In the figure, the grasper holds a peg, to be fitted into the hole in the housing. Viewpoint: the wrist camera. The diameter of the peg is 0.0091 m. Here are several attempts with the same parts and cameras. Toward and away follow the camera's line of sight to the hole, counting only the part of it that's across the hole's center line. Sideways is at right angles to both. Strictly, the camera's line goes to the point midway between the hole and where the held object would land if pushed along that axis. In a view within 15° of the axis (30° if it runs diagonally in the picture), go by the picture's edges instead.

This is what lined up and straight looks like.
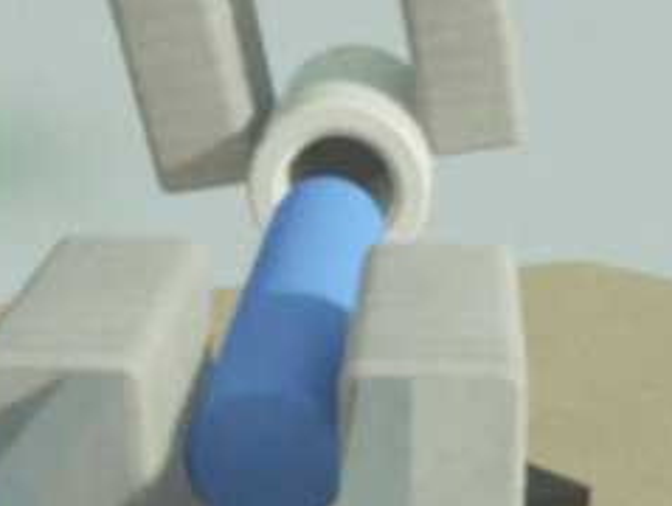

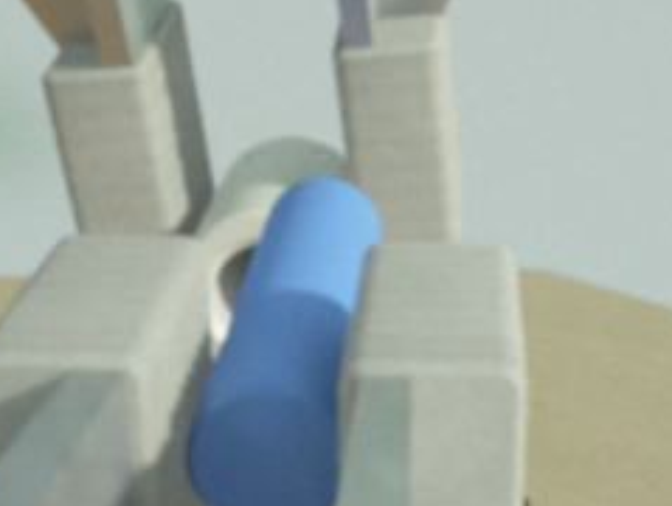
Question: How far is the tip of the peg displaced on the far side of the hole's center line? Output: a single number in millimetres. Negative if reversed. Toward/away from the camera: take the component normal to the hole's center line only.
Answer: -9.6
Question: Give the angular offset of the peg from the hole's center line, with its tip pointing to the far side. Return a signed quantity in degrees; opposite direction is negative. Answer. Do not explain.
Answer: 0
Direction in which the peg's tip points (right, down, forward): [-0.01, -0.41, 0.91]

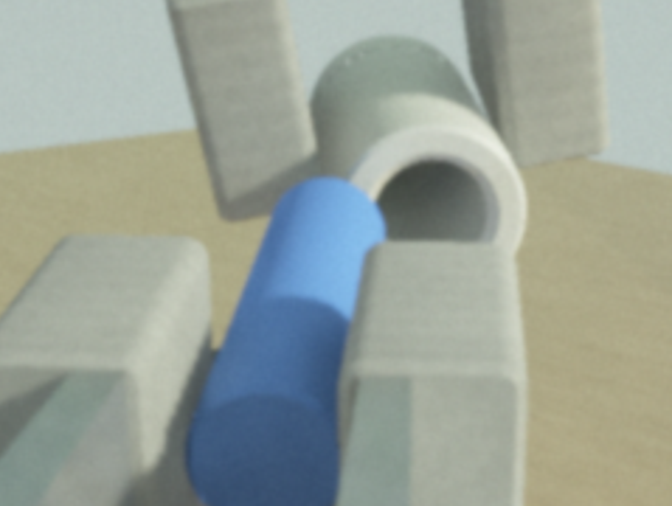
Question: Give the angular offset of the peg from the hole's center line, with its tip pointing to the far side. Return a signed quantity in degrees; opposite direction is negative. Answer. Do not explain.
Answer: 8
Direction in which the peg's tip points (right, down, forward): [0.00, -0.41, 0.91]

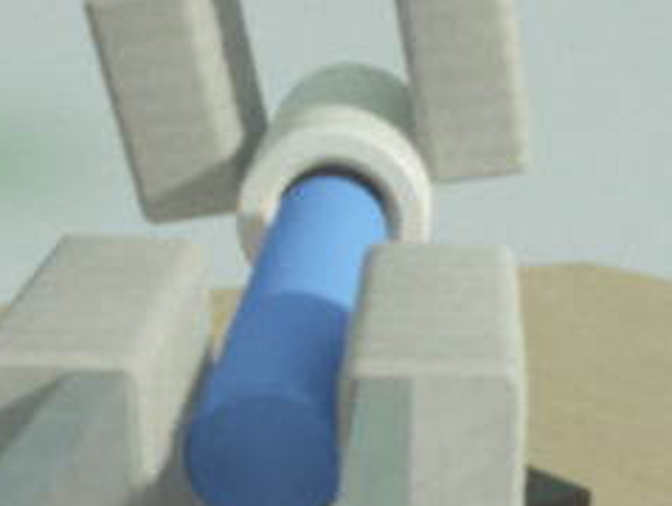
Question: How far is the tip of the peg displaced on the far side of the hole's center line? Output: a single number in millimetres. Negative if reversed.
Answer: -0.1
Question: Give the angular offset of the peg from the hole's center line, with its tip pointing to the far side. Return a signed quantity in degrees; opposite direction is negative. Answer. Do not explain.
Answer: 0
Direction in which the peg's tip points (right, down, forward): [0.00, -0.41, 0.91]

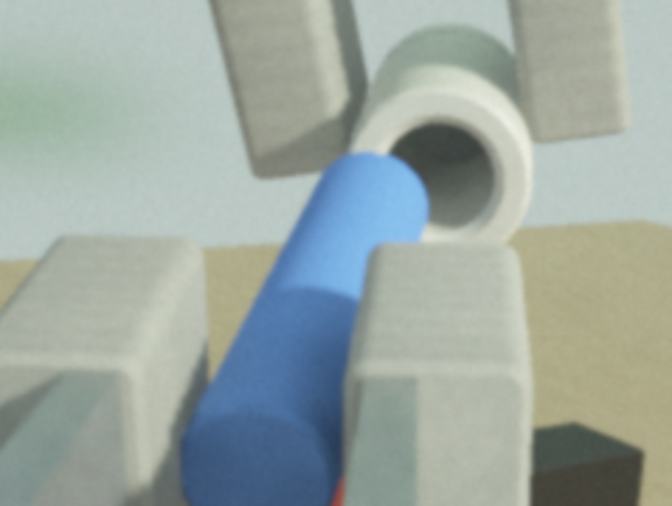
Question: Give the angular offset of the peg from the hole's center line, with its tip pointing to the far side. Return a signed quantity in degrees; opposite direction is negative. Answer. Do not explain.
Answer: -4
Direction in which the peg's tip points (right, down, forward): [0.10, -0.48, 0.87]

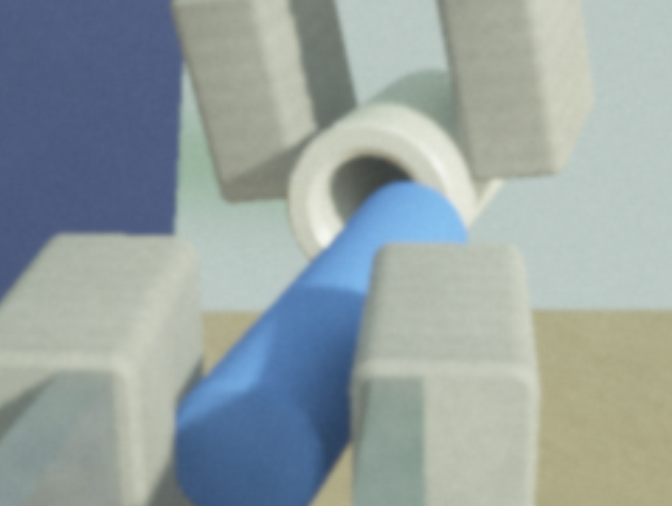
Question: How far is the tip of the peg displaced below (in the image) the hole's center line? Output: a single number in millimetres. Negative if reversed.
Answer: -2.1
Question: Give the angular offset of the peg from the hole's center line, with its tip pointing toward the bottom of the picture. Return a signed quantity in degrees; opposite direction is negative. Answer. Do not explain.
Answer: -1
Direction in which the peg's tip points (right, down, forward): [0.19, -0.39, 0.90]

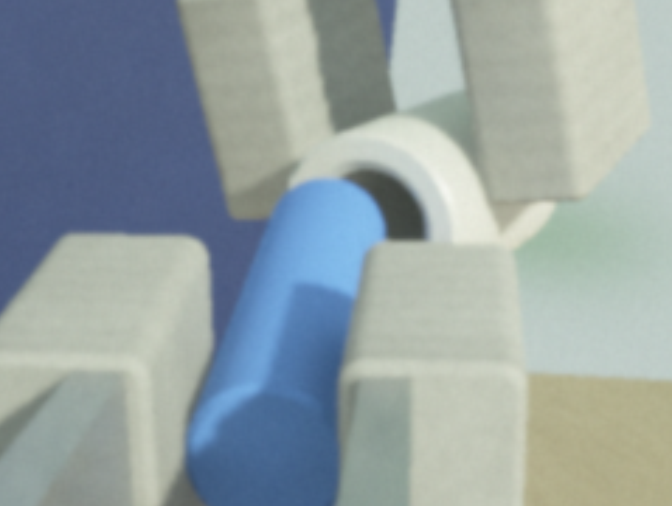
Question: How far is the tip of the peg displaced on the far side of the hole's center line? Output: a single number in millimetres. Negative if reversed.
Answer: 1.9
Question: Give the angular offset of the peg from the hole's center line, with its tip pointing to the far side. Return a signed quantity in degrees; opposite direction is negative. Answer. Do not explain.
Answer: 17
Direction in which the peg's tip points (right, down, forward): [0.00, -0.41, 0.91]

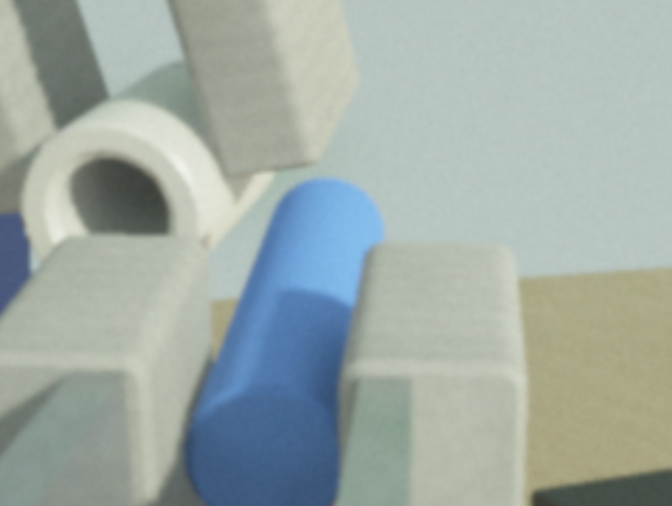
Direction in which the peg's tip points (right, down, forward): [0.00, -0.41, 0.91]
